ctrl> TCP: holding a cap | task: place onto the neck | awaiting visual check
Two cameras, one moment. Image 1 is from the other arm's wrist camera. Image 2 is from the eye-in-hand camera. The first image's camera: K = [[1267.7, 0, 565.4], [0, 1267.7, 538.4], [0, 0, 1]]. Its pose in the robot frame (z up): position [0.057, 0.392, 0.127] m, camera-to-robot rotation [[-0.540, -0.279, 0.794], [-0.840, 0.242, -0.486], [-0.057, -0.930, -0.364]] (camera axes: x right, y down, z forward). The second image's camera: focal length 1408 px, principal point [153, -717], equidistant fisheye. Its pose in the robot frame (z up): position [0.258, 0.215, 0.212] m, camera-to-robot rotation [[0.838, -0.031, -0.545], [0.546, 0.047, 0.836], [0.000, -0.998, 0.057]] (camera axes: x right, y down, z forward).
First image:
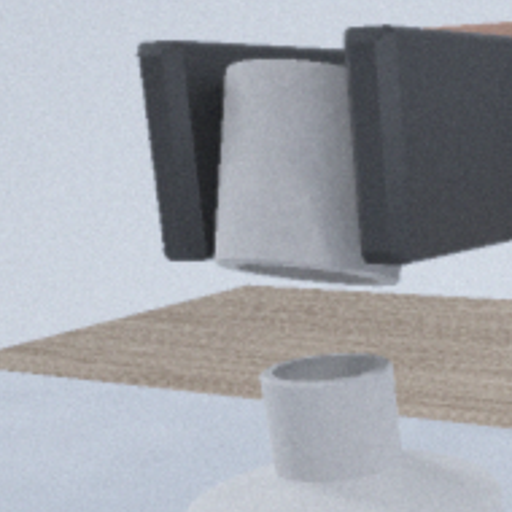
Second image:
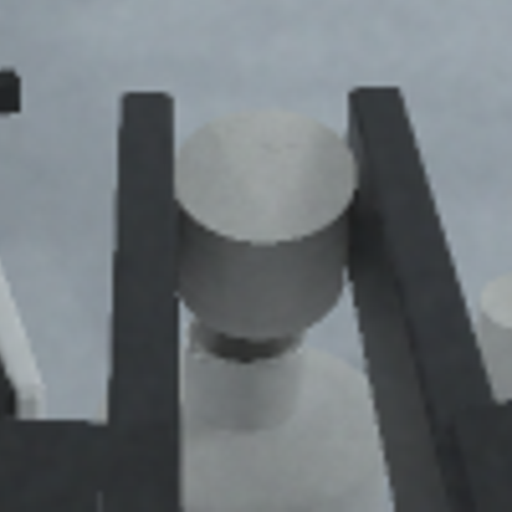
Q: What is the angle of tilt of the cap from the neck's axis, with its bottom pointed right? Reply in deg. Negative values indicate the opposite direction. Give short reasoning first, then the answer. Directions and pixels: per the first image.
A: Bottom at [308, 274]
20 mm back along its center line: [321, 88]
If it were straight, that would be at [283, 81]
The difference has a component of 37.2 px right
At about 9.54 px/mm, that's 37.2 / 9.54 = 3.9 mm
Its top leans asin(3.9 / 20) = 11° that way, so its bottom points left
So: -11

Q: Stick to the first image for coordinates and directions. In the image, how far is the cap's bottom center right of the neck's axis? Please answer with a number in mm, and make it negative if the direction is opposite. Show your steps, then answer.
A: Bottom at [308, 274], neck at [326, 367]
Gap along the axis ≈ 10.2 mm
Pushed straight on, it lands at [320, 365]
Its miss has a component of 5.9 px left
Scale that way ≈ 9.02 px/mm
Offset = 5.9 / 9.02 = 0.7 mm
So: -0.7

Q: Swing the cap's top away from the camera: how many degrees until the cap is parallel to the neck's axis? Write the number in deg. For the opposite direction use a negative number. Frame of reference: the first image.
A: -14

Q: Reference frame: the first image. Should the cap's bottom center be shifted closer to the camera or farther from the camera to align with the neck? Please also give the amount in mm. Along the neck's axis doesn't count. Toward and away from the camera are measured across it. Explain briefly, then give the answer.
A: The first image: bottom at [308, 274], neck at [326, 367]
The second image: bottom at [260, 274], neck at [245, 332]
Let g be the gap along the axis, d the offset away from the first image's camera, and s the offset to the right in the first image
s ≈ -0.7 mm
In the first image it looks 10.2 mm out along the axis: 0.98 g + 0.22 d = 10.2
In the second image it looks 7.4 mm out along the axis: 0.77 g - 0.48 d - 0.41 s = 7.4
Solving: g = 10.1 mm, d = 1.4 mm
So: closer, 1.4 mm
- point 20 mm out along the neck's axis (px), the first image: [302, 183]
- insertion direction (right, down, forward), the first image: [0.06, 0.93, 0.36]
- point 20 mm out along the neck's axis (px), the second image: [249, 207]
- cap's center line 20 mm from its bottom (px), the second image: [264, 174]
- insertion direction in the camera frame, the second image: [0.00, 1.00, -0.06]
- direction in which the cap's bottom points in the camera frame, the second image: [0.02, 0.97, 0.25]
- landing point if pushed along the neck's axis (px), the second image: [257, 336]
